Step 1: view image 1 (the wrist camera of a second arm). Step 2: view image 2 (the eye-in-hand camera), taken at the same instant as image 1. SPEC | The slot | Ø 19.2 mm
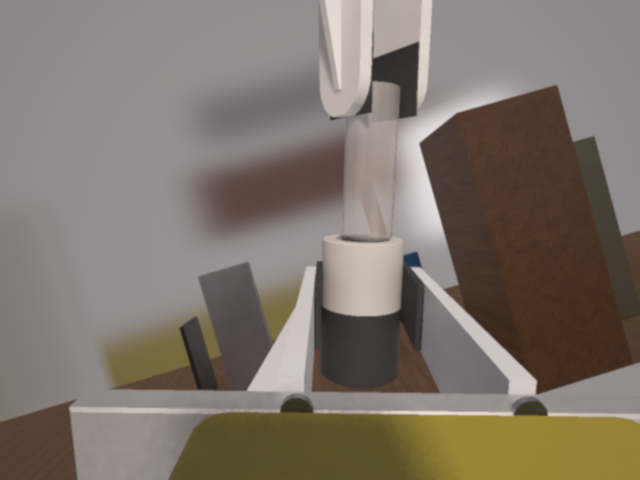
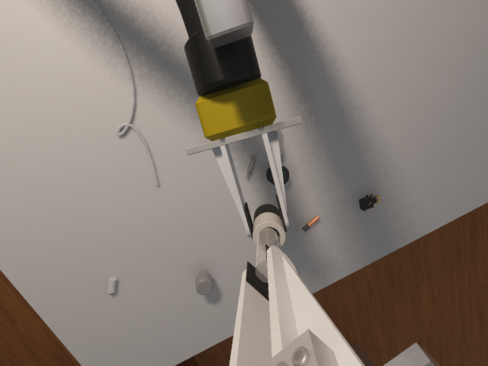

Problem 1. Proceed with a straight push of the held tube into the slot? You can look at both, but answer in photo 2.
No. Shift the held tube 1.5 mm to the right and 1.1 mm further from the camera. Then guide it straight in.
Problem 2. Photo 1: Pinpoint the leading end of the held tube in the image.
(366, 238)
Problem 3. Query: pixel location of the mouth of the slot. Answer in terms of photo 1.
(362, 238)
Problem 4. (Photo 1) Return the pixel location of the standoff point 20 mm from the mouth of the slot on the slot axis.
(364, 181)
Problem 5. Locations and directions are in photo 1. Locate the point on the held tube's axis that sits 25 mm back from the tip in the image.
(370, 165)
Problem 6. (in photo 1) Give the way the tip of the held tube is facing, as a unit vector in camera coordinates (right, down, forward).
[-0.03, 0.99, 0.12]
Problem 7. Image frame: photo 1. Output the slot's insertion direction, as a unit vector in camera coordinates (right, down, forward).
[-0.02, 0.99, 0.15]
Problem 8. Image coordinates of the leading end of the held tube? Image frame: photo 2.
(267, 236)
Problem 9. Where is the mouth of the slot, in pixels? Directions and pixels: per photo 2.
(269, 237)
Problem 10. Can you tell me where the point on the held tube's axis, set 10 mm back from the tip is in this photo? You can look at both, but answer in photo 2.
(267, 241)
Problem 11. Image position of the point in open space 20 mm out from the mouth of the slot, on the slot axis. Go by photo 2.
(269, 248)
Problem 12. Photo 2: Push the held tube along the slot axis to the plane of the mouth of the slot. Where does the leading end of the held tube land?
(267, 236)
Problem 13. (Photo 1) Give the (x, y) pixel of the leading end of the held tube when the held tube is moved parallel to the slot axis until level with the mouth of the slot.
(366, 239)
